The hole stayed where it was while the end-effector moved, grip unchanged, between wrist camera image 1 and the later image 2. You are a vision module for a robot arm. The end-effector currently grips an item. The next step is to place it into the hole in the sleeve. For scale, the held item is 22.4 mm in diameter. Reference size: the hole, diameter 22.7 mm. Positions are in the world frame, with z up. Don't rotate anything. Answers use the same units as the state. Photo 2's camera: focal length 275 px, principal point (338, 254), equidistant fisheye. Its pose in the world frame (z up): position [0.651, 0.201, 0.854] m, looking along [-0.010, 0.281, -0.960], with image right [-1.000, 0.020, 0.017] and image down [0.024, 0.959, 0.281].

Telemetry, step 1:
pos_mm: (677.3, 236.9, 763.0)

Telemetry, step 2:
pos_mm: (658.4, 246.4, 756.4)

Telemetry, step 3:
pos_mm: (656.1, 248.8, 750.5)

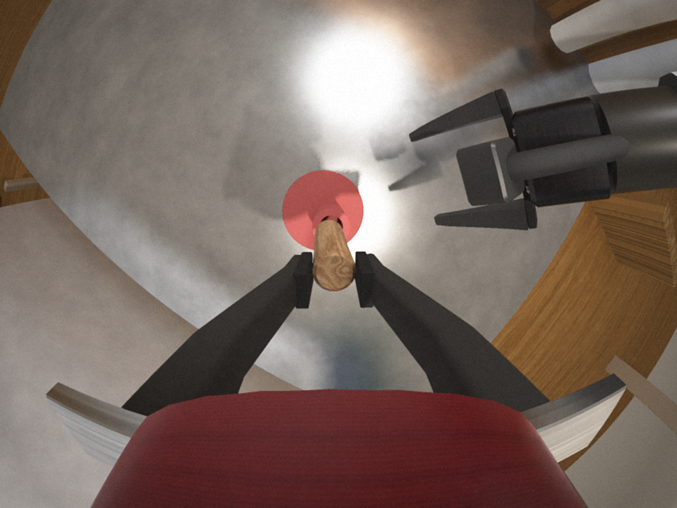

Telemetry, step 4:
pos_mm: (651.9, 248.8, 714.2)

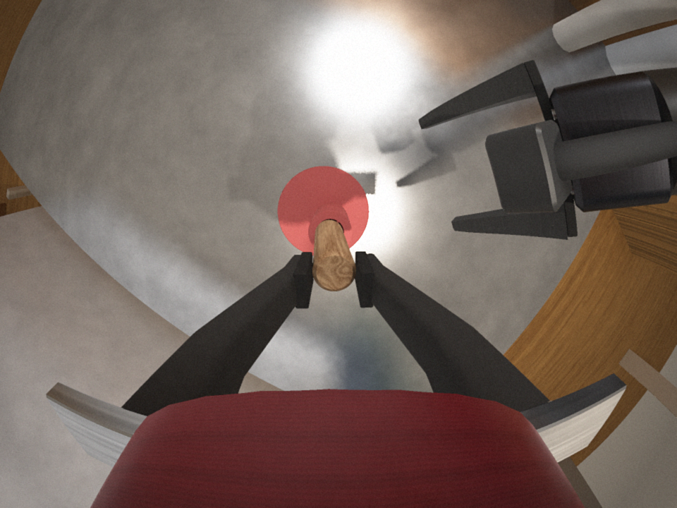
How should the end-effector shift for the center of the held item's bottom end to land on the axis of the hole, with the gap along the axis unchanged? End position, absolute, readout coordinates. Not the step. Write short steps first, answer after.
Now at (651.9, 248.8, 714.2)
Move by (-0.9, 0.0, 0.0)
x: 651.9 - 0.9 = 651.0
y: 248.8 + 0.0 = 248.8
z: 714.2 + 0.0 = 714.2
Final answer: (651.0, 248.8, 714.2)
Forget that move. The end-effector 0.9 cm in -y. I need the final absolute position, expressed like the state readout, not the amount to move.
(651.9, 239.8, 714.2)
